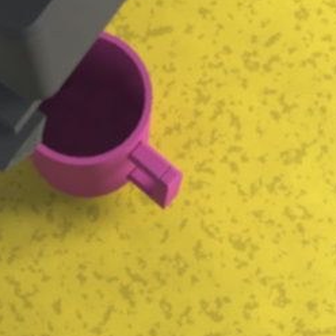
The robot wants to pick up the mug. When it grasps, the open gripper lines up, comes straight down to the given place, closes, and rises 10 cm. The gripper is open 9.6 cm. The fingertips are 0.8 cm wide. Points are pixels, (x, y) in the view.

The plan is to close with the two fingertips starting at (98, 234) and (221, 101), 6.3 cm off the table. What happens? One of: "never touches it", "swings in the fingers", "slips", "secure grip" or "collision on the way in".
secure grip
